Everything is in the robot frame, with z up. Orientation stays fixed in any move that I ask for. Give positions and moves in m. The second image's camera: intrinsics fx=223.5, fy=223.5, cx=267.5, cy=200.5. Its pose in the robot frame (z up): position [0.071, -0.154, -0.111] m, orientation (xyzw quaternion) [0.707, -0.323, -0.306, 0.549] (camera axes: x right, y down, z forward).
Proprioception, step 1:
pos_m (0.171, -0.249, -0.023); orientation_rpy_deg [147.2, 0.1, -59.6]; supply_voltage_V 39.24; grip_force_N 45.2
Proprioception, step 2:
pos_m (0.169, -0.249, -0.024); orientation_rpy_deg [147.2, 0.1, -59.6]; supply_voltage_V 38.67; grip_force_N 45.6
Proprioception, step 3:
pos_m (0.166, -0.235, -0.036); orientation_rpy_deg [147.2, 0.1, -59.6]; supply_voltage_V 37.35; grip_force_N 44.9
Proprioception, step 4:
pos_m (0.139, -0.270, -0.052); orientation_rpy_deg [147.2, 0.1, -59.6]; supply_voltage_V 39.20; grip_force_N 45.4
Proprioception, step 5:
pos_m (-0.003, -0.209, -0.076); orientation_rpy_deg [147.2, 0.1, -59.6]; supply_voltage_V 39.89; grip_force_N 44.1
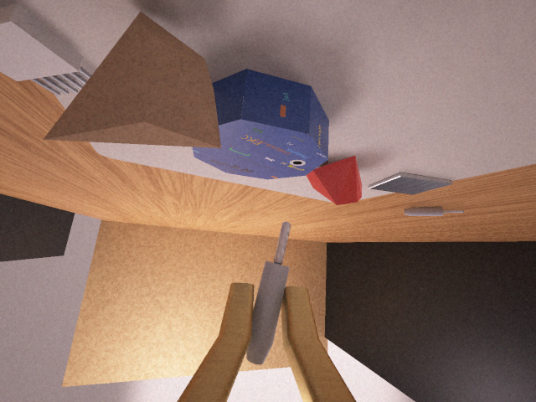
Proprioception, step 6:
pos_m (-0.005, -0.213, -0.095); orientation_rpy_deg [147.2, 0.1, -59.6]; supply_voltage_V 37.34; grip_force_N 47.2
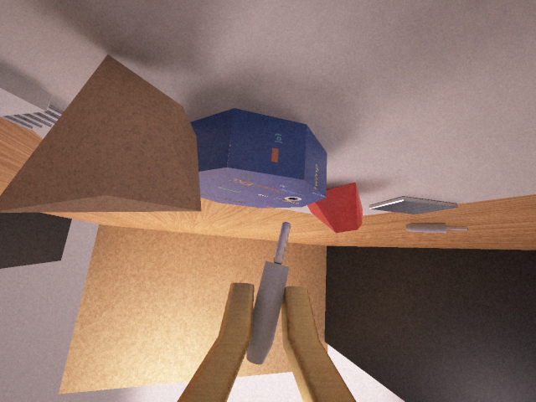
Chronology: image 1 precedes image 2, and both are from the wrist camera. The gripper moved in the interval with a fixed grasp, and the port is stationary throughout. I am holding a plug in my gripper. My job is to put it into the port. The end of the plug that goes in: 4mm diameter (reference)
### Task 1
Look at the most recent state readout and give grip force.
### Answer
47.2 N
